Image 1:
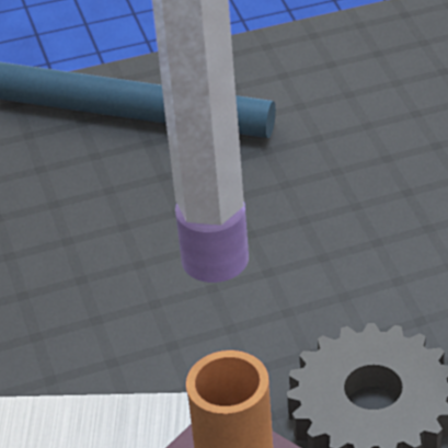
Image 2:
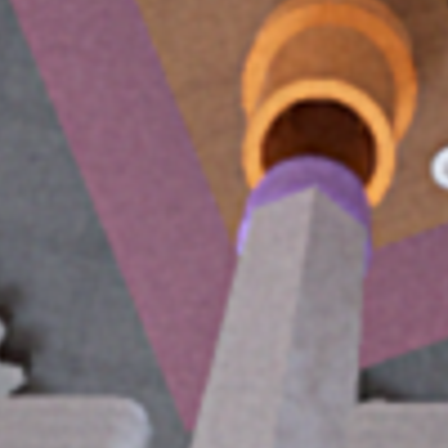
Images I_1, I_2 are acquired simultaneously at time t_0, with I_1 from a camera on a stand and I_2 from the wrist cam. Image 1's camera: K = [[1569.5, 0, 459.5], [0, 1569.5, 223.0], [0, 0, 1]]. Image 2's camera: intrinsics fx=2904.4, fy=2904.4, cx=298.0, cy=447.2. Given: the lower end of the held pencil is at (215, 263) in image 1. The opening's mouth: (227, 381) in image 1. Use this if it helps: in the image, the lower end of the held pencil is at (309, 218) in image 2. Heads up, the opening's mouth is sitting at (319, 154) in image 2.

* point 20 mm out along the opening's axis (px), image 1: (219, 297)
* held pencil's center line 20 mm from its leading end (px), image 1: (206, 164)
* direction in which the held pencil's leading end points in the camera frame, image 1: [-0.04, 0.72, 0.69]
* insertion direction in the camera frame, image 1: [-0.04, 0.72, 0.70]
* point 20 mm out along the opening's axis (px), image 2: (312, 198)
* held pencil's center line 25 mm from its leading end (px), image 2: (298, 289)
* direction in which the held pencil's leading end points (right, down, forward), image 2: [0.04, -0.28, 0.96]
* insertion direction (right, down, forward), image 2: [0.04, -0.28, 0.96]
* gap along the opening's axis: 27.5 mm
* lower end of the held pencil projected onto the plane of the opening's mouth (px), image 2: (319, 155)
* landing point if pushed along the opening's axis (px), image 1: (226, 381)
